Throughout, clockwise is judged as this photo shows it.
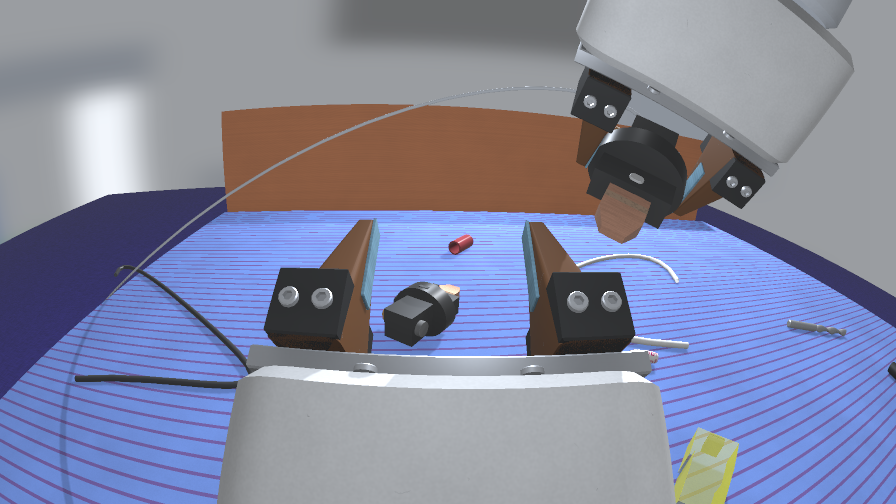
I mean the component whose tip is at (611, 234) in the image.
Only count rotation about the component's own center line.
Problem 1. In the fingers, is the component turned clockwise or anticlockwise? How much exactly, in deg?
11° anticlockwise

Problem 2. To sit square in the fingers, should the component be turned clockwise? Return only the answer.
yes
